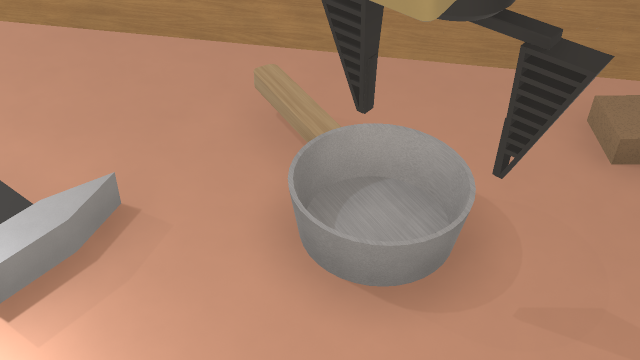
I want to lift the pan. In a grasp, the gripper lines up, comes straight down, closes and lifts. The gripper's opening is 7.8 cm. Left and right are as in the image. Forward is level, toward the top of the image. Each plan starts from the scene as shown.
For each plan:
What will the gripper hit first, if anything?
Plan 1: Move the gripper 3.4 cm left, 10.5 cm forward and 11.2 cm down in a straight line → The pan
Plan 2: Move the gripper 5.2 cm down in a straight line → Nothing
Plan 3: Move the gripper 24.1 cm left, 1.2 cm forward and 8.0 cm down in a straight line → Nothing
